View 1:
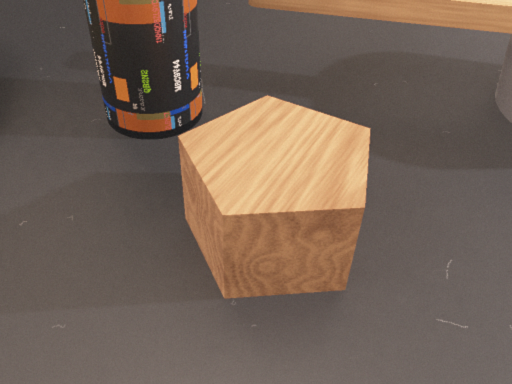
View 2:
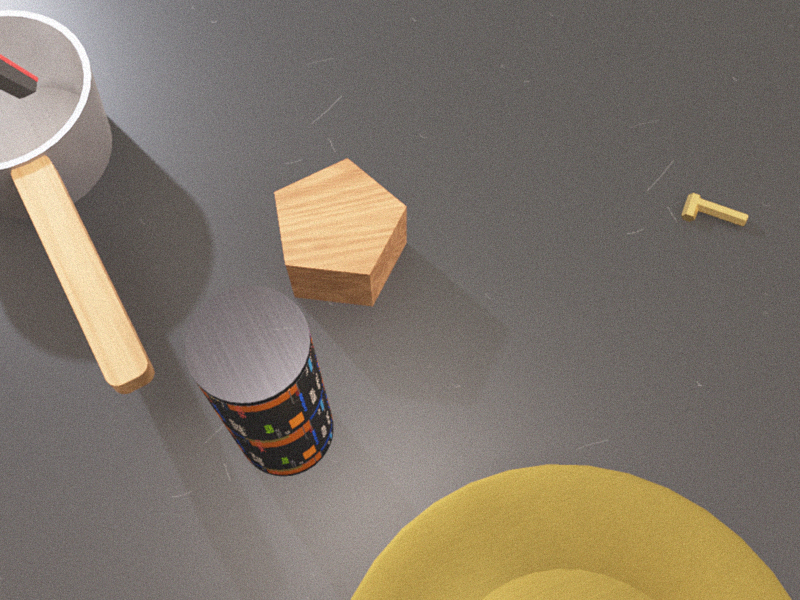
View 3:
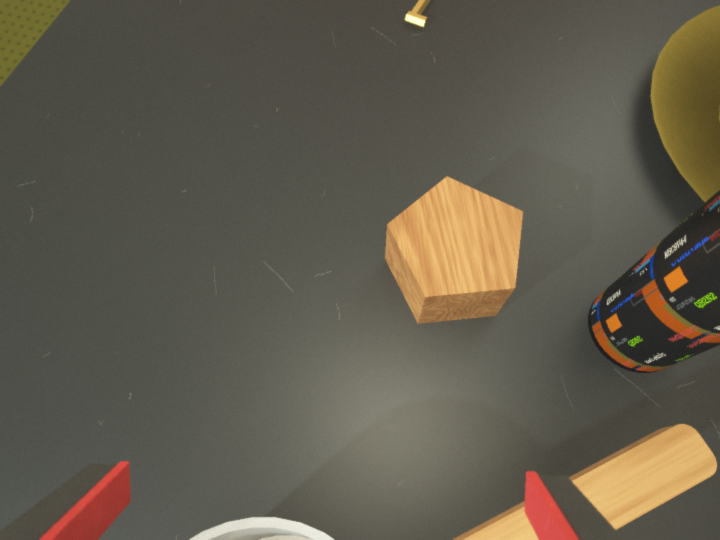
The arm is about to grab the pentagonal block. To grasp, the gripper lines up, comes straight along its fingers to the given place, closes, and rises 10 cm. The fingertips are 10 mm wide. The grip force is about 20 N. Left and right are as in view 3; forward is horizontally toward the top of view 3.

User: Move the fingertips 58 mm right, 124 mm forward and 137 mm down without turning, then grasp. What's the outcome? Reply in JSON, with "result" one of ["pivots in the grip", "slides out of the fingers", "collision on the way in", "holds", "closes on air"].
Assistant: {"result": "holds"}
